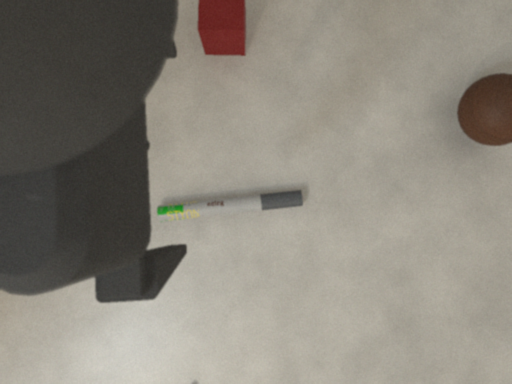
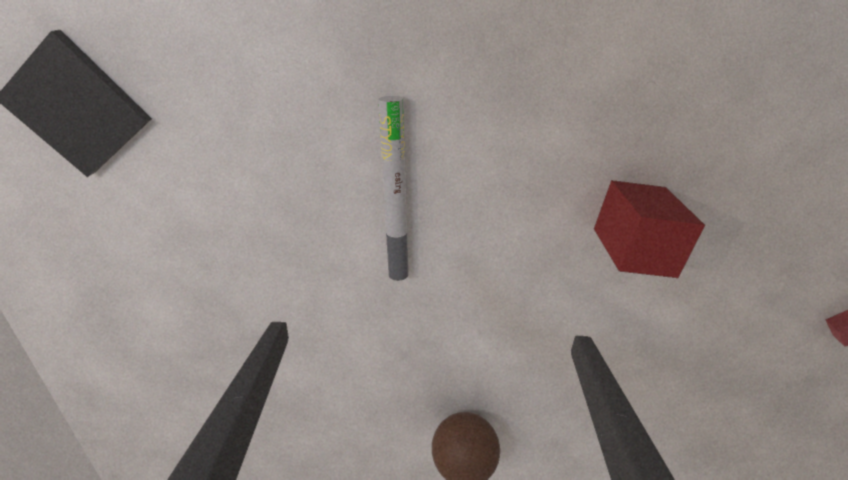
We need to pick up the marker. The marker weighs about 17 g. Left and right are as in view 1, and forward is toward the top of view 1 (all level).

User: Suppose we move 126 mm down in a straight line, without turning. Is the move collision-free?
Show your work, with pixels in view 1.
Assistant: Path of the gripper's tip: [172, 150] to [201, 174]
Height above the table: 176 mm to 50 mm
Nothing is in the way.
Answer: Yes
